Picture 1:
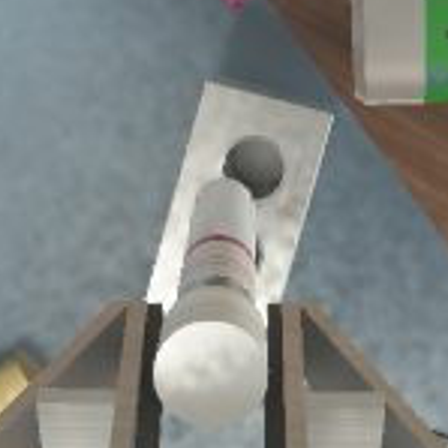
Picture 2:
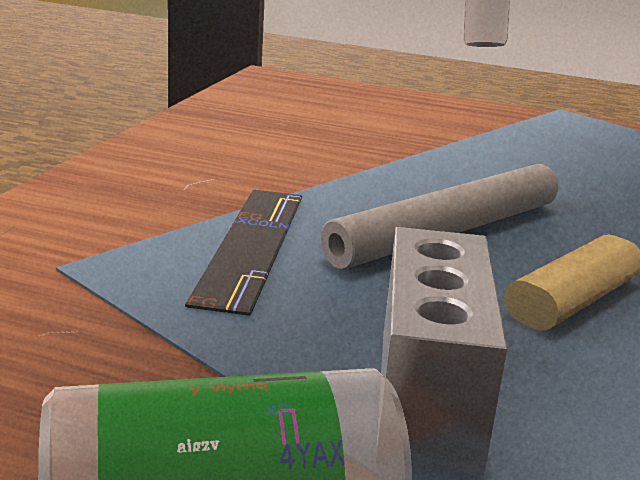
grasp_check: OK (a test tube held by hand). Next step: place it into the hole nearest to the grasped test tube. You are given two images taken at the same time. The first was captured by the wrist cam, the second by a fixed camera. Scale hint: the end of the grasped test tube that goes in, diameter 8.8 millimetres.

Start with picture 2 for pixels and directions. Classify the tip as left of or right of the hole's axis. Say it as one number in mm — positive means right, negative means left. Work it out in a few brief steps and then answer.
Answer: Tip at (485, 44), hole at (443, 309)
Gap along the axis ≈ 61.3 mm
Pushed straight in, it lands at (446, 310)
Its miss has a component of 2.9 px right
Scale that way ≈ 4.38 px/mm
Offset = 2.9 / 4.38 = 0.7 mm
So: 0.7
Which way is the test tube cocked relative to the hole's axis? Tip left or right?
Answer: right
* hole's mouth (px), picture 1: (253, 169)
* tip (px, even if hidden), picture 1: (223, 206)
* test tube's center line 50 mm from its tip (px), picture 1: (216, 300)
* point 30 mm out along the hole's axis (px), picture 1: (242, 185)
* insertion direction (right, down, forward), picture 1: [0.06, -0.02, 1.00]
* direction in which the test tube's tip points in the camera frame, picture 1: [0.00, -0.12, 0.99]
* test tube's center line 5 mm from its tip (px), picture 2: (486, 19)
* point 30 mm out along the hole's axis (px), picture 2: (461, 188)
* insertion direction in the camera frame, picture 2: [-0.07, 0.91, 0.41]
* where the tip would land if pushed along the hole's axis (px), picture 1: (249, 169)
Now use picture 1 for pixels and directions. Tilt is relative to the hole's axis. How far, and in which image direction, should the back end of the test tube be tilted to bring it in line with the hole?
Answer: 4° to the left
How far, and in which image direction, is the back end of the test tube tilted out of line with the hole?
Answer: 4° to the right
